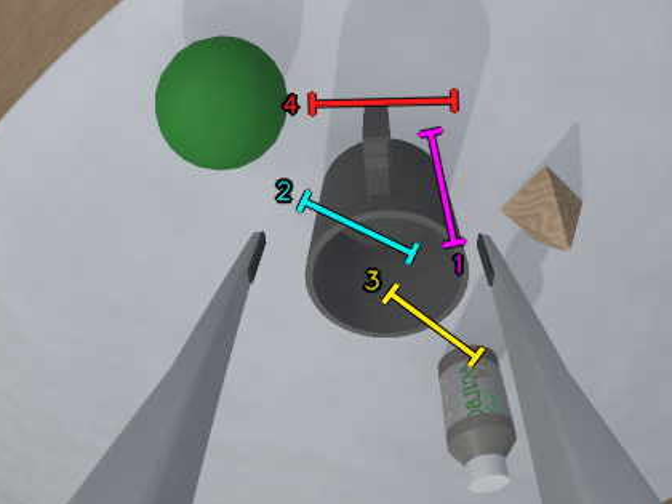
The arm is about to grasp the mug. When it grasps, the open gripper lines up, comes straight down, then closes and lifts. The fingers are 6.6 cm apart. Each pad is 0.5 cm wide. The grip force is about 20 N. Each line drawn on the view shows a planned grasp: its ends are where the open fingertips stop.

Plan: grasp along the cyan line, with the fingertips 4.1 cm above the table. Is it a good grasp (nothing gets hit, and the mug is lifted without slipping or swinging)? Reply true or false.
true
